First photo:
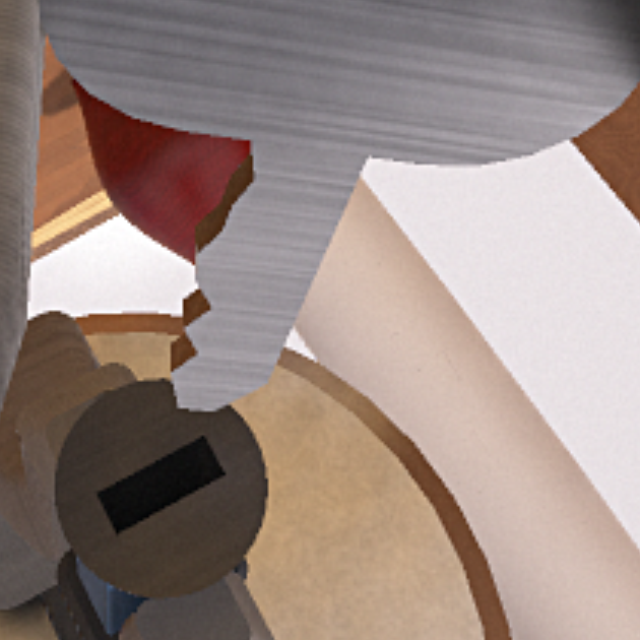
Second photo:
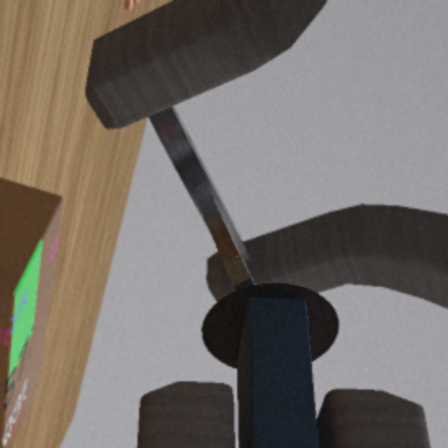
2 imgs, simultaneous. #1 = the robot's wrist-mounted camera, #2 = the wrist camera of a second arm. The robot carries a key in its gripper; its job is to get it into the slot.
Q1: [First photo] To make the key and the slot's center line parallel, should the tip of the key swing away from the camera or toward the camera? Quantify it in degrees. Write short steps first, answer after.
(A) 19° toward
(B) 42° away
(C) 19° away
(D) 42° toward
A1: If it were straight, the key would be seen about 18° from end-on
It's seen about 37° from end-on
Its rear end leans 37 - 18 = 19° away from the camera, so its tip points toward the camera
=> C
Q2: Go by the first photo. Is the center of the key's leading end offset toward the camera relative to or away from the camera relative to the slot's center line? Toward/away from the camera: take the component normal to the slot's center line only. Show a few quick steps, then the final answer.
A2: The first photo: tip at [195, 395], slot at [161, 484]
The second photo: tip at [246, 289], slot at [269, 331]
Let g be the gap along the axis, d the offset away from the first photo's camera, and s the offset to the right in the first photo
s ≈ 1.3 mm
In the first photo it looks 4.7 mm out along the axis: 0.25 g + 0.97 d - 0.03 s = 4.7
In the second photo it looks 4.3 mm out along the axis: 0.76 g - 0.28 d - 0.59 s = 4.3
Solving: g = 7.7 mm, d = 2.9 mm
=> Away
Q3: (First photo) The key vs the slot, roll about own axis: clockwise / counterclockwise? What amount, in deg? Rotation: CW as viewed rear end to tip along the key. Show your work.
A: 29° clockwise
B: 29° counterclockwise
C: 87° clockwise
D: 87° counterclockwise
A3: Across its tip, its midline runs from [178, 393] to [212, 397]
Matched to the slot, that would run from [180, 400] to [209, 389]
So it's rolled about 29° clockwise
=> A
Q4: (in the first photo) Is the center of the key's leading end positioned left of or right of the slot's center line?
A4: Right
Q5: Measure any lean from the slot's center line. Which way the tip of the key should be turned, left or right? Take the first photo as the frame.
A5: It should be turned to the right.
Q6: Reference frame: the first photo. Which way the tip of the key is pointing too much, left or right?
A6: It points too much to the left.
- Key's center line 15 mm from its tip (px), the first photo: [266, 215]
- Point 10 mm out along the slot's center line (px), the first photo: [166, 433]
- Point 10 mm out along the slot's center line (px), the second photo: [265, 253]
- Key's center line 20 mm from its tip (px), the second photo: [209, 207]
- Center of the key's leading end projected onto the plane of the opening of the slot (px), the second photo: [247, 350]
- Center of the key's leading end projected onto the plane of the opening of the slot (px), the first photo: [189, 436]
